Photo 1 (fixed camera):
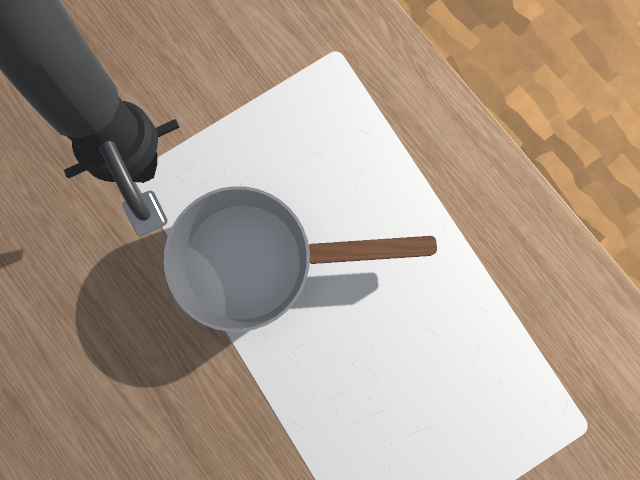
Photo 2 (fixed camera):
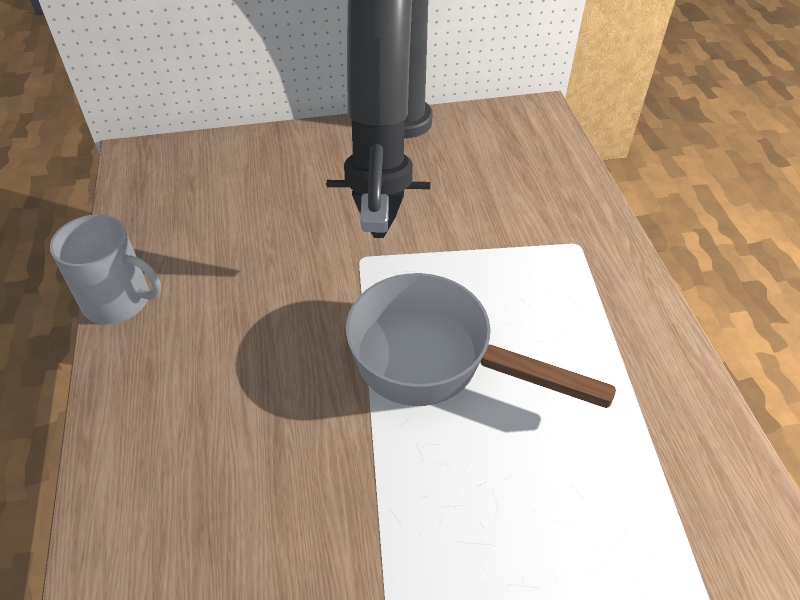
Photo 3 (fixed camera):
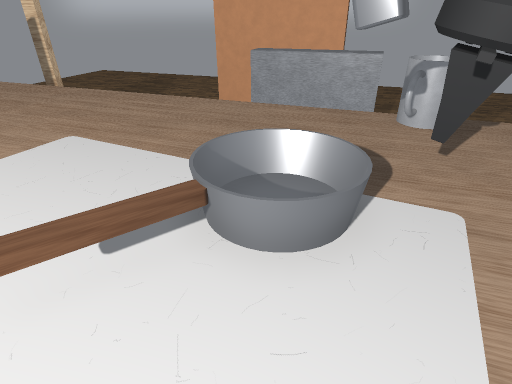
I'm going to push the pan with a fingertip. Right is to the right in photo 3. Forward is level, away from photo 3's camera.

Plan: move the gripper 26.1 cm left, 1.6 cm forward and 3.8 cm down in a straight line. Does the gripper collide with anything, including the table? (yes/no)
yes
